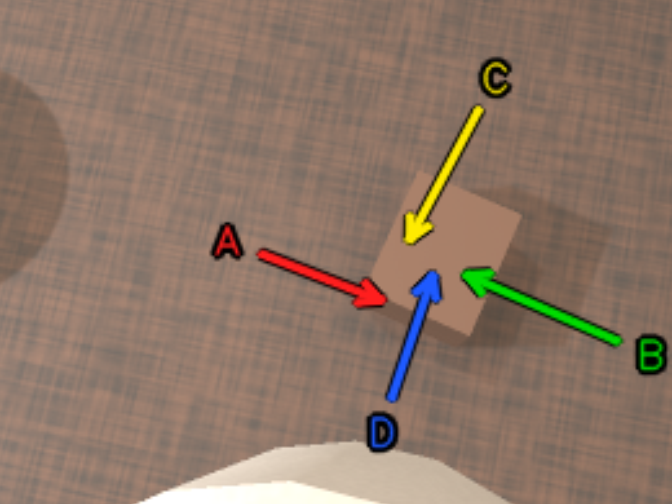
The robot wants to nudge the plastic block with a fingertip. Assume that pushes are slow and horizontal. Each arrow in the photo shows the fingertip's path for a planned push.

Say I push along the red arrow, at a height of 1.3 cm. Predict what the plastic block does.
It slides, and turns counterclockwise by about 25° (seen from above).

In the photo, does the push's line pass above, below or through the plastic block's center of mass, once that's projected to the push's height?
Below it

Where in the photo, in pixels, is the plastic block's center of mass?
[437, 261]

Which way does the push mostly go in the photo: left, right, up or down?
right

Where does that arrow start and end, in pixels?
From [261, 254] to [380, 300]
